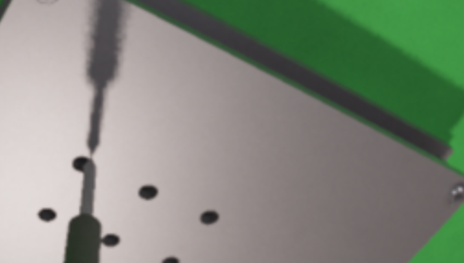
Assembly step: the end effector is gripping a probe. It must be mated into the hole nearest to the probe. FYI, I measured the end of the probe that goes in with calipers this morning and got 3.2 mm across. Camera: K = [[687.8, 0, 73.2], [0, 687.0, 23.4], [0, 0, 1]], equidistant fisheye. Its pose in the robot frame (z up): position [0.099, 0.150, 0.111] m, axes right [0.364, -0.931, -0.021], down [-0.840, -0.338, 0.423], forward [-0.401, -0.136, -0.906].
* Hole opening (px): (81,164)
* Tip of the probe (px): (91,157)
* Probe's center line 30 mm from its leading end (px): (84,233)
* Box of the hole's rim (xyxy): [71, 155, 92, 172]
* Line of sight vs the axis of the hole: 37 deg
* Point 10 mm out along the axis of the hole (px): (81,189)
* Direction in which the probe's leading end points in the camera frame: [0.07, -0.37, 0.93]
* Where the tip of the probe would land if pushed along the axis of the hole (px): (91,157)
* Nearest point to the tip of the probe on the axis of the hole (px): (81,164)

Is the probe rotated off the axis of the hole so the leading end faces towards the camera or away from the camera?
Away

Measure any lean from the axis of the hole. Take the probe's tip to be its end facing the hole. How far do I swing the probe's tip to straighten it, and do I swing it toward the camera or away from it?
3°, toward the camera

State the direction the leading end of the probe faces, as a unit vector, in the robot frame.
[-0.03, -0.07, -1.00]

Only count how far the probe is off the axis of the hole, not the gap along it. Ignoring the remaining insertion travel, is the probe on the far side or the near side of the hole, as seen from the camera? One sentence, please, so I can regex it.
It is on the near side.

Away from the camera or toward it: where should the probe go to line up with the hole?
Away from it

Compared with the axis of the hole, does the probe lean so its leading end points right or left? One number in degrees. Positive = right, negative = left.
3

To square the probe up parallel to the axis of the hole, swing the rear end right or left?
Right

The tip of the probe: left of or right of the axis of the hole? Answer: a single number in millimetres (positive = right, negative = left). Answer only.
2.3

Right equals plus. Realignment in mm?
-2.3 mm

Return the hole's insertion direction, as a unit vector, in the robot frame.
[0.00, 0.00, -1.00]

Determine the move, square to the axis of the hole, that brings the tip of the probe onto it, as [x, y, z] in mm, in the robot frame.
[-2.9, 1.3, 0.0]
